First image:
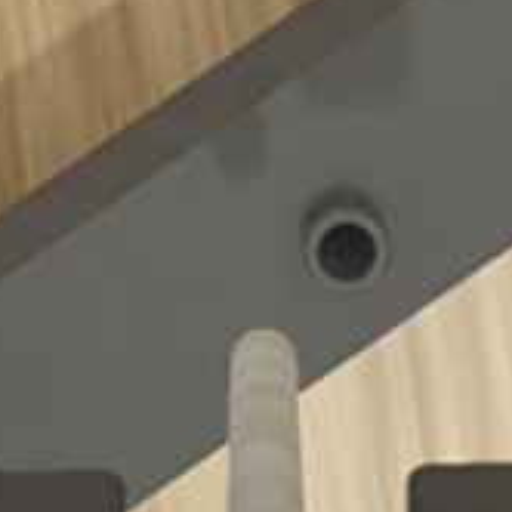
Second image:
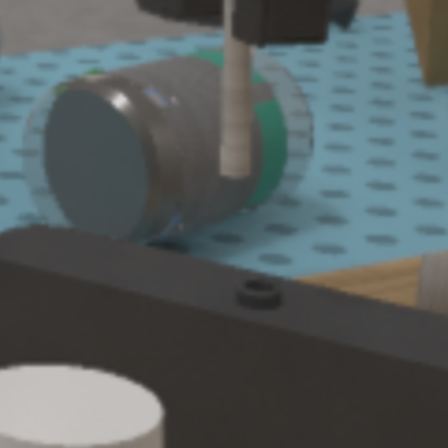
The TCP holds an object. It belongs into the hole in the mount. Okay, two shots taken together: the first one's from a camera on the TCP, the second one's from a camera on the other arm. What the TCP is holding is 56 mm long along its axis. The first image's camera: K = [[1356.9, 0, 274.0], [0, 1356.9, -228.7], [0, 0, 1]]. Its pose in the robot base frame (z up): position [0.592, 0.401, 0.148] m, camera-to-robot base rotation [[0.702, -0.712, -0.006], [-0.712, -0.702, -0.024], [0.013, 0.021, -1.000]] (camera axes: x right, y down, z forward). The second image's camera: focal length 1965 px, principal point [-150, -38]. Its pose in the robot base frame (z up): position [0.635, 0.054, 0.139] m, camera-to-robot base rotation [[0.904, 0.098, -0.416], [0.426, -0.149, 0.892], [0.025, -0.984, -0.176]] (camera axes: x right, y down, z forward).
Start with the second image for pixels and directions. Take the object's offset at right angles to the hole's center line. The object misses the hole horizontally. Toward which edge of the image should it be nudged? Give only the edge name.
right
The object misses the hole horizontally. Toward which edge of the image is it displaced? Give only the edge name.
left
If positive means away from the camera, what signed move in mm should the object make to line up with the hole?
-5.4 mm
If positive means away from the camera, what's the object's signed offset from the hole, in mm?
+5.4 mm
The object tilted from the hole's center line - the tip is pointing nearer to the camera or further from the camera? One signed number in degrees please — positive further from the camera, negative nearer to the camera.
1
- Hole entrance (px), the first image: [346, 252]
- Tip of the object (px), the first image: [263, 360]
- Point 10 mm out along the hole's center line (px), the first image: [355, 299]
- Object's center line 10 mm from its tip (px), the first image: [264, 435]
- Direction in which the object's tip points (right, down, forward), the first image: [-0.01, -0.06, 1.00]
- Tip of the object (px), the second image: [235, 172]
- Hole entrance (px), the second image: [259, 286]
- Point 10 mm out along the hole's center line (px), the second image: [262, 227]
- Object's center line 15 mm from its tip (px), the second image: [237, 85]
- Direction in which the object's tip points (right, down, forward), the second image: [0.01, 0.98, 0.19]
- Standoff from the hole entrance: 17.4 mm
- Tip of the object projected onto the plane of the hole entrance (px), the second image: [228, 272]
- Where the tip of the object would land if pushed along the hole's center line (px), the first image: [262, 269]
